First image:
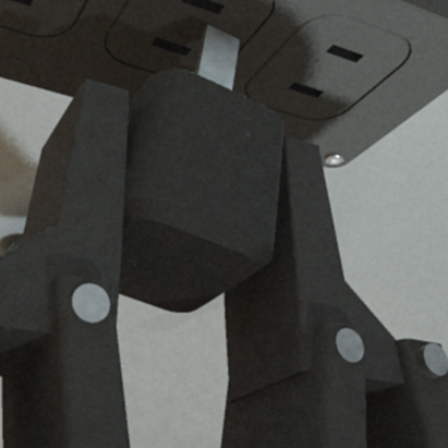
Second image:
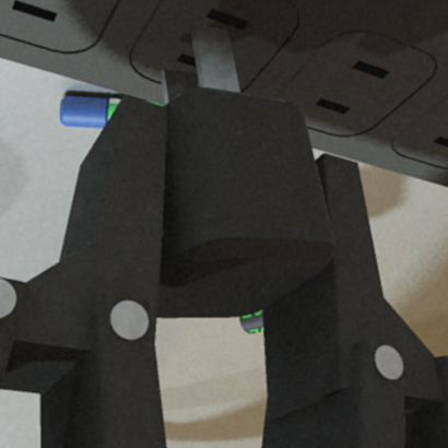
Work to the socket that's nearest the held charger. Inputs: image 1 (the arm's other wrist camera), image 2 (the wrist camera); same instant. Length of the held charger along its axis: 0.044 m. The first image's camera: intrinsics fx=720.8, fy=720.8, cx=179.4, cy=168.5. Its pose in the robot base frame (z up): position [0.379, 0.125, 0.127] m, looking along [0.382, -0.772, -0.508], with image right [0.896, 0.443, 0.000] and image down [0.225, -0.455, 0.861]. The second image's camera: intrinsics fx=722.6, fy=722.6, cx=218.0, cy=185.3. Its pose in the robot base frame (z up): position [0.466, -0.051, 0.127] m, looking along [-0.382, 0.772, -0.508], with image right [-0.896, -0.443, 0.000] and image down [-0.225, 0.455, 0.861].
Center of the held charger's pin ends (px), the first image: (204, 54)
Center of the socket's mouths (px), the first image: (186, 26)
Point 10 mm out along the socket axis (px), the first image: (187, 70)
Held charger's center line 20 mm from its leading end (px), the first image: (188, 142)
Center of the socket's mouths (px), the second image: (211, 42)
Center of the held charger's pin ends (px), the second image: (192, 50)
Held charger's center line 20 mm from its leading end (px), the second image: (209, 151)
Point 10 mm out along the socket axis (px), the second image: (211, 86)
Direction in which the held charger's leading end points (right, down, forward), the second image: [-0.15, -0.89, 0.44]
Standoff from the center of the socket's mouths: 4.3 mm
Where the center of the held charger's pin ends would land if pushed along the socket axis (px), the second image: (193, 31)
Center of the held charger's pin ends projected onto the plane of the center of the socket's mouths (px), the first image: (204, 35)
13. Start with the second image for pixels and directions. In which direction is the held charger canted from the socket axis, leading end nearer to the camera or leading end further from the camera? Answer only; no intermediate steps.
Nearer
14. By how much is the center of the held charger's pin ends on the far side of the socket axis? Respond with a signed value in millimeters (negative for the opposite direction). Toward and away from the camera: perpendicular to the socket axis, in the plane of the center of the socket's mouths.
-2.6
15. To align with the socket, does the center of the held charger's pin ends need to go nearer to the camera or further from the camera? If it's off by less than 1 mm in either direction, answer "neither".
Further
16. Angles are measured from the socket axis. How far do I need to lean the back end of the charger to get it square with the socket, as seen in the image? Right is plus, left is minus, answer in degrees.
-9°
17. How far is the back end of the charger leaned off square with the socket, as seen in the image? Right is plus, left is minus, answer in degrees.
9°
